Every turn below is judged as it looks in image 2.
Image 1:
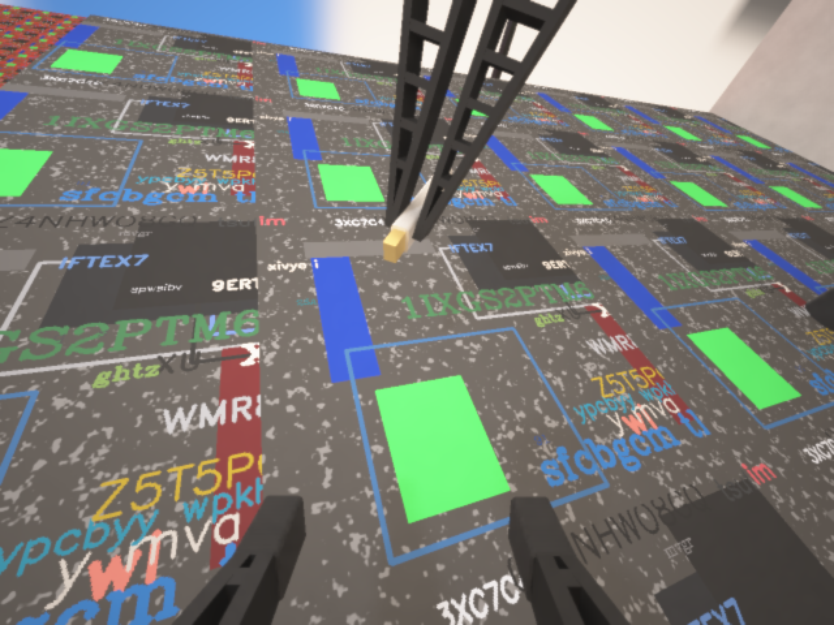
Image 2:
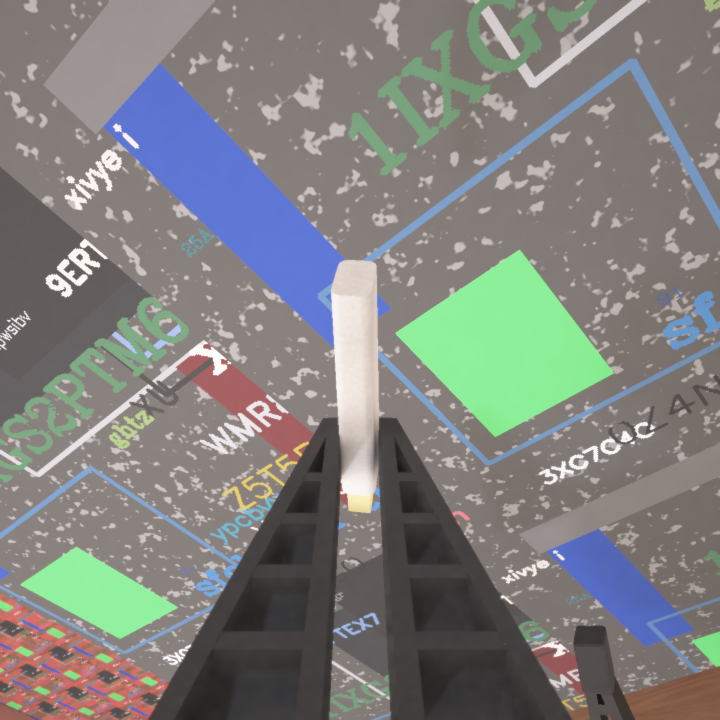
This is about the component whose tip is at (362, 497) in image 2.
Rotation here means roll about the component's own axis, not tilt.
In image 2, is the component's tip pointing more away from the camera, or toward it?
Away
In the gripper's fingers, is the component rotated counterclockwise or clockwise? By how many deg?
8.0° clockwise
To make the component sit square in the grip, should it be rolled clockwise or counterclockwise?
Counterclockwise
